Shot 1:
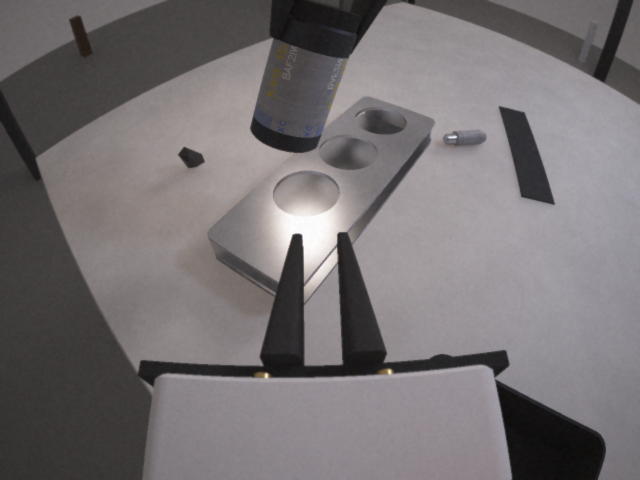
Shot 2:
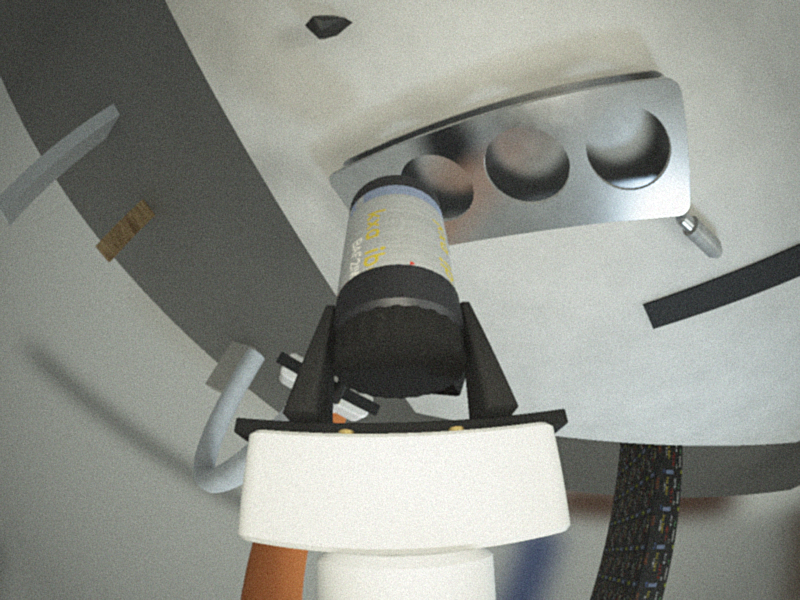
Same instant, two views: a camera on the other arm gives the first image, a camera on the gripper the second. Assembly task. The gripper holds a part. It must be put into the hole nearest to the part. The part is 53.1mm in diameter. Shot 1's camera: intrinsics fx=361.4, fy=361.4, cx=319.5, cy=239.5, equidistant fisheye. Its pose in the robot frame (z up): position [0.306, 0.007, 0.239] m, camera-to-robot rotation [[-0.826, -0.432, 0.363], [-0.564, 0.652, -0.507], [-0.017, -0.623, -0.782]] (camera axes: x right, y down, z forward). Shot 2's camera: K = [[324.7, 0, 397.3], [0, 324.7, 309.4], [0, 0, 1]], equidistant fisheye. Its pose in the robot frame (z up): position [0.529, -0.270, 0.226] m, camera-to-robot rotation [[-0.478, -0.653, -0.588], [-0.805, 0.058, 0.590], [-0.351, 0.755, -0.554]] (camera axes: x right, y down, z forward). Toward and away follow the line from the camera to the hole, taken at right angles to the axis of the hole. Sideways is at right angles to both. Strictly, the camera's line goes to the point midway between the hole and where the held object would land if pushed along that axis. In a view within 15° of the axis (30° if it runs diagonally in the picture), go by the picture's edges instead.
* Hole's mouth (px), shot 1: (306,192)
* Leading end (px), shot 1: (283,136)
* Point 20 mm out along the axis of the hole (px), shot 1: (305,174)
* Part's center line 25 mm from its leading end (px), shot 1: (292,107)
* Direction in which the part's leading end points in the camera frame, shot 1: [-0.30, 0.74, 0.61]
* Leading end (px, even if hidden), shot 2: (395,213)
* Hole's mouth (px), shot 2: (435,190)
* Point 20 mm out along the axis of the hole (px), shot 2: (427,204)
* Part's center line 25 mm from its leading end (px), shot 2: (395,239)
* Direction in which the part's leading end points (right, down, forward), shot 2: [-0.02, -0.78, 0.63]
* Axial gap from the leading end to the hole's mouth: 52.4 mm
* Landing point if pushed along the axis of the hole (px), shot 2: (421,172)
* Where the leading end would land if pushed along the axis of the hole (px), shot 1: (289,187)

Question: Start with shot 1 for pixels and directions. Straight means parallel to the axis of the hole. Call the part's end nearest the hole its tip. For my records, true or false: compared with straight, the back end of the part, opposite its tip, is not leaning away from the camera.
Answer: False

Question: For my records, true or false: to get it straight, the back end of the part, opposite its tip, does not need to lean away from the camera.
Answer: True

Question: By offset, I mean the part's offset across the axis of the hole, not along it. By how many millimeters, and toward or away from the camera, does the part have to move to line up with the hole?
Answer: 8.1 mm toward the camera.

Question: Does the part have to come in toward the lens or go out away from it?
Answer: in

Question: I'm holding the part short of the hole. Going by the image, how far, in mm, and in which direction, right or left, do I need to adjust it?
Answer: 14.1 mm, right

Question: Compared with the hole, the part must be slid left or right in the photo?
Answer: Right

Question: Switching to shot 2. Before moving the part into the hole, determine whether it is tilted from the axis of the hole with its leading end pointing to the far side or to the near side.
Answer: Far side

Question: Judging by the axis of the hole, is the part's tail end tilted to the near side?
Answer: Yes

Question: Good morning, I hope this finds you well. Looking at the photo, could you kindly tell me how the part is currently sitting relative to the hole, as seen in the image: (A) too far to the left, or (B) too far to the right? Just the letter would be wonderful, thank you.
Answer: A

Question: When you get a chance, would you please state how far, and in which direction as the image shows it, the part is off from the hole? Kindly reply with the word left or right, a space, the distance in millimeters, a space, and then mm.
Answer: left 14.5 mm
